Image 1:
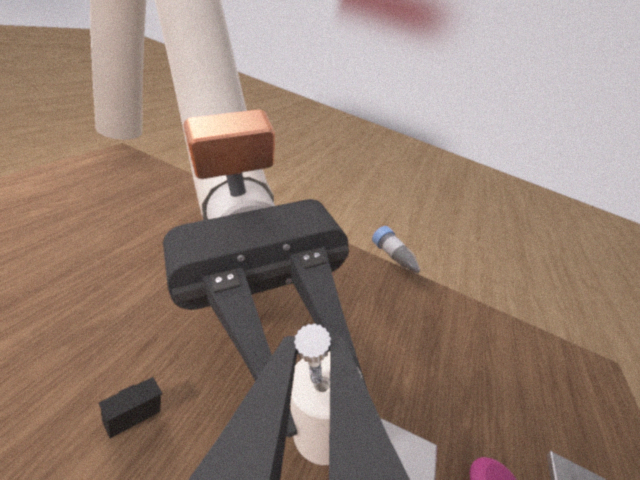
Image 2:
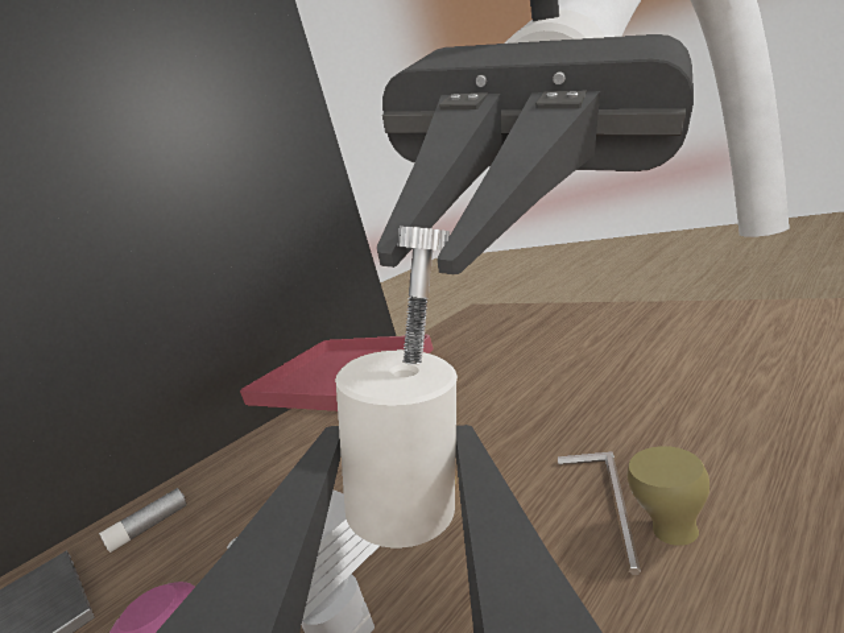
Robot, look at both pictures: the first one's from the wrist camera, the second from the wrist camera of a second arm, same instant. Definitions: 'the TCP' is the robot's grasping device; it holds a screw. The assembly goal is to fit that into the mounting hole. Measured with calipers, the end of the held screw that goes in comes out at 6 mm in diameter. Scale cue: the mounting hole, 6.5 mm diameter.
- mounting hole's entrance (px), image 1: [322, 384]
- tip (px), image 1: [316, 378]
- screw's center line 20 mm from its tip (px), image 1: [314, 360]
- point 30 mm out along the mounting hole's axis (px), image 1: [323, 345]
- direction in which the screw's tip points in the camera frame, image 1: [0.03, 0.68, 0.74]
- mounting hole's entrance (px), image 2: [404, 370]
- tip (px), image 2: [412, 362]
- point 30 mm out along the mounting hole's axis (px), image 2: [401, 273]
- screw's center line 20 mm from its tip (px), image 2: [418, 295]
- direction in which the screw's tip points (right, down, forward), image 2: [-0.10, 0.98, 0.14]
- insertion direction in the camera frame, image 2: [0.01, 0.95, 0.31]
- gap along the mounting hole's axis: 3.5 mm
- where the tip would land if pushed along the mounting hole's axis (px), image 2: [412, 373]
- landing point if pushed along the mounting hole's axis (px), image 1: [316, 382]
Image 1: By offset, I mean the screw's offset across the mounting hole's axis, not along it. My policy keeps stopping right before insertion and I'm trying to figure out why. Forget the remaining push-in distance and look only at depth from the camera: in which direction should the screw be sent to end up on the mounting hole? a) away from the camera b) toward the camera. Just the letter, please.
b
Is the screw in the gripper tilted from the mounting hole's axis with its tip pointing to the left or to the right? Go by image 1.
right
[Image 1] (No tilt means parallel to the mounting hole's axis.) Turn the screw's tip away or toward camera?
toward
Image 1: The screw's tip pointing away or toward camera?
away
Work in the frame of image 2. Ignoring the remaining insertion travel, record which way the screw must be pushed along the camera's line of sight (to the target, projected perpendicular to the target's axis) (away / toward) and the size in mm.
Away, 2.2 mm
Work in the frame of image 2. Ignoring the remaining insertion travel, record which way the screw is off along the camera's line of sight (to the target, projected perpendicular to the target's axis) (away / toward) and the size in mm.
Toward, 2.2 mm
